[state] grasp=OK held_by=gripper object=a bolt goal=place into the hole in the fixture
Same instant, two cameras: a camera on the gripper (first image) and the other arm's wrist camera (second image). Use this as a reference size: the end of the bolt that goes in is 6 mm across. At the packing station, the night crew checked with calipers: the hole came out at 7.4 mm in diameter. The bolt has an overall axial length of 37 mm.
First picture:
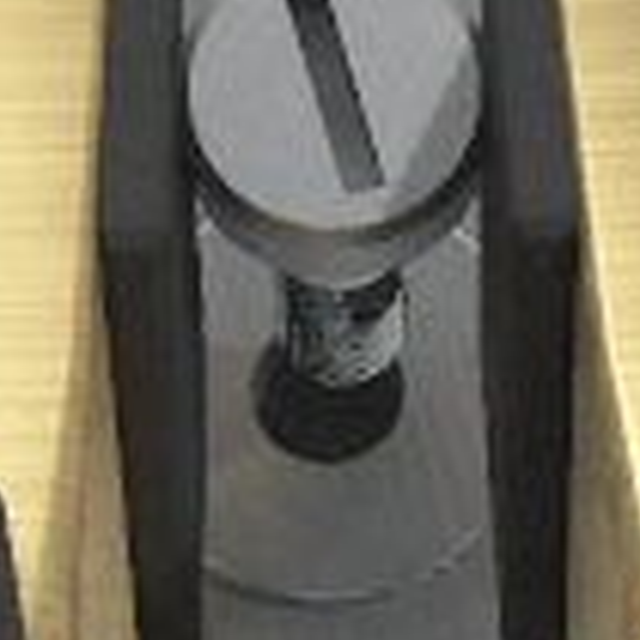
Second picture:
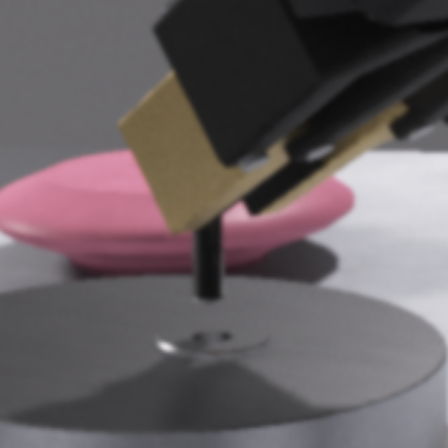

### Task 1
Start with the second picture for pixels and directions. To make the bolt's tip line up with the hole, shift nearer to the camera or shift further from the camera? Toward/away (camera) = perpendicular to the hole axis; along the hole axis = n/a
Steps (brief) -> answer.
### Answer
Lower end at [208, 299], hole at [212, 336]
Gap along the axis ≈ 6.7 mm
Pushed straight in, it lands at [209, 333]
Its miss has a component of 2.8 px further from the camera
Scale that way ≈ 1.47 px/mm
Offset = 2.8 / 1.47 = 1.9 mm
So: nearer

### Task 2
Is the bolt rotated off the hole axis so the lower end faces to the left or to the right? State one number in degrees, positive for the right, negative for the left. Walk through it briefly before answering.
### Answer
Lower end at [208, 299]
10 mm back along its center line: [207, 246]
If it were straight, that would be at [207, 247]
The difference has a component of 0.9 px to the right
At about 5.56 px/mm, that's 0.9 / 5.56 = 0.2 mm
Its tail end leans asin(0.2 / 10) = 1° that way, so its lower end points to the left
So: -1

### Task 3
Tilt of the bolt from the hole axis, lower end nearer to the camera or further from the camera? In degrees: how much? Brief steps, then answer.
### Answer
Lower end at [208, 299]
10 mm back along its center line: [207, 246]
If it were straight, that would be at [207, 247]
The difference has a component of 0.3 px further from the camera
At about 1.22 px/mm, that's 0.3 / 1.22 = 0.2 mm
Its tail end leans asin(0.2 / 10) = 1° that way, so its lower end points nearer to the camera
So: 1 degree nearer
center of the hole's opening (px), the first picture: [327, 389]
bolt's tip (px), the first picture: [342, 323]
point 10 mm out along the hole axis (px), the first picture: [319, 345]
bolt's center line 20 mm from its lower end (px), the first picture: [339, 214]
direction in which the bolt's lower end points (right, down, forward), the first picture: [-0.08, 0.22, 0.97]
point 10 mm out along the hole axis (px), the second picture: [211, 284]
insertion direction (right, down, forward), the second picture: [0.08, 0.97, 0.23]
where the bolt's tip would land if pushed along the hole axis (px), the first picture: [347, 354]

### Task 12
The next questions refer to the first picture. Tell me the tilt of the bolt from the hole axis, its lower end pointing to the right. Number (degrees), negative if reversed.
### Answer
-2
